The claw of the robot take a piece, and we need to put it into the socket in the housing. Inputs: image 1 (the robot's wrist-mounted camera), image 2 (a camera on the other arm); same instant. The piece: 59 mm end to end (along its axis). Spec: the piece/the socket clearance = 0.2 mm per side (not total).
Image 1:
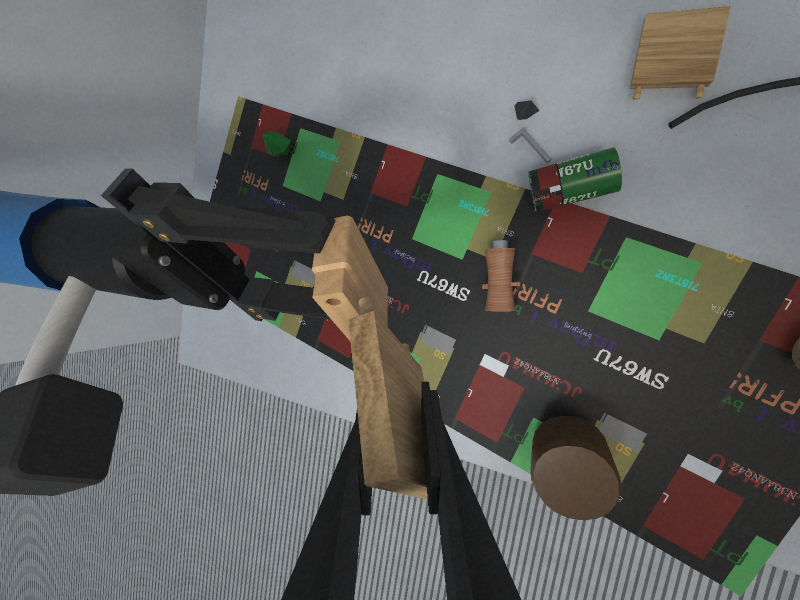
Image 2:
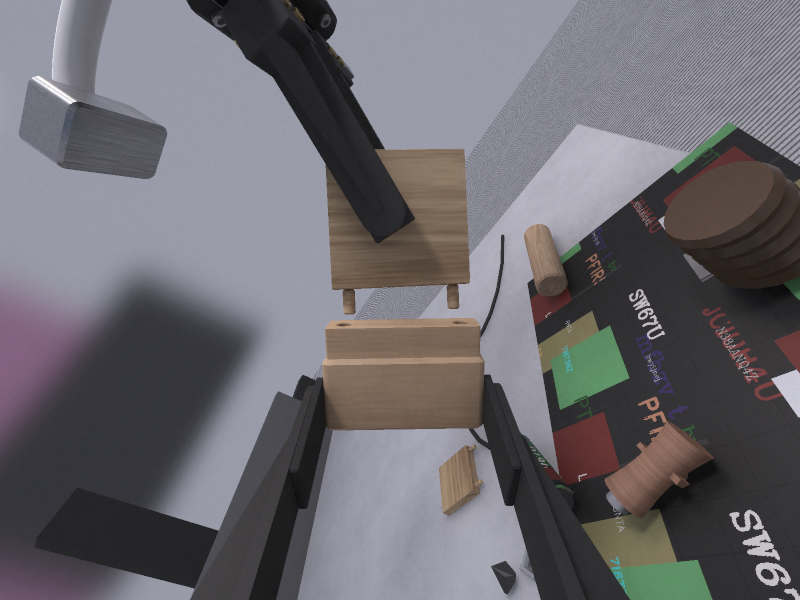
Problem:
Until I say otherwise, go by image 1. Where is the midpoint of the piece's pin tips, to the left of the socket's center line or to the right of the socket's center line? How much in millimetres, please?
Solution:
13.0 mm right
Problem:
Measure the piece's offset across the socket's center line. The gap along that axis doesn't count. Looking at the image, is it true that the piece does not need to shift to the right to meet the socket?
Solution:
Yes
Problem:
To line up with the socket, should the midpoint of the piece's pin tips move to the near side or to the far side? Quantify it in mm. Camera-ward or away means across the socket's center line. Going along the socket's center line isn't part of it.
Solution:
4.6 mm to the far side
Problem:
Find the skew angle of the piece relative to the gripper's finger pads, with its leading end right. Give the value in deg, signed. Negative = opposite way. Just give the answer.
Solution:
-9
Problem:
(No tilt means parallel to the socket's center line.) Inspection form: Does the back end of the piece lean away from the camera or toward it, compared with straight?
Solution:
The back end leans 5° toward the camera.
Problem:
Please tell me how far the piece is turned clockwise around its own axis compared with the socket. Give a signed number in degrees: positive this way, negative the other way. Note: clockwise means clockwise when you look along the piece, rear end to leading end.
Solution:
-6
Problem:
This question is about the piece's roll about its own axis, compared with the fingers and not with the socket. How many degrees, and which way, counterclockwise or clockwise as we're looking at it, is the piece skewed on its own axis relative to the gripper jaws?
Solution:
21 degrees counterclockwise
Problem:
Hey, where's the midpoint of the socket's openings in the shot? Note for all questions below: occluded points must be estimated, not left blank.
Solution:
(353, 327)
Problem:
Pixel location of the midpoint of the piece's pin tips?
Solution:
(386, 325)
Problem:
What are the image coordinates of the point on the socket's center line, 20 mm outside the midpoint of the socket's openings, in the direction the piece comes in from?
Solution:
(349, 375)
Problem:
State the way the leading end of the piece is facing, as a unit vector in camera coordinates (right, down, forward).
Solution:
[-0.17, -0.80, 0.58]
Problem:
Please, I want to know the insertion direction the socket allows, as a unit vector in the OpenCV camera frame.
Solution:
[-0.01, -0.85, 0.53]
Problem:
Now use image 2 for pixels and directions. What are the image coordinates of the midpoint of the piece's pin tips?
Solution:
(402, 311)
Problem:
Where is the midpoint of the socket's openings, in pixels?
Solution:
(402, 323)
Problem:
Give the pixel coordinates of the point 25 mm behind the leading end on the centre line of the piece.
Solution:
(399, 244)
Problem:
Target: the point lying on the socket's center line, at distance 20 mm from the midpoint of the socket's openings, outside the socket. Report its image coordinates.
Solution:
(401, 263)
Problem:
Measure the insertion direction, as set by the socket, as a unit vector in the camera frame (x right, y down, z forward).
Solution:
[0.02, 0.98, 0.19]
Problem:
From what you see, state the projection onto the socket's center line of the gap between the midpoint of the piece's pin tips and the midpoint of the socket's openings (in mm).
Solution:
0.9
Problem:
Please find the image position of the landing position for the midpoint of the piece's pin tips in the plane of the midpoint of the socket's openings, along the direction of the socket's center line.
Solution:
(402, 313)
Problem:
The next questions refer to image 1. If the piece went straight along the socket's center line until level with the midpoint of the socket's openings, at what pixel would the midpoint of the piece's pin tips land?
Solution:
(386, 322)
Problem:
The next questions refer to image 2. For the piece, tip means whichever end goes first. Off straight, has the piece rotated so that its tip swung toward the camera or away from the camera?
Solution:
Toward the camera
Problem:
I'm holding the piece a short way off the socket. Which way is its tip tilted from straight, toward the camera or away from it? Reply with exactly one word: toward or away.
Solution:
toward
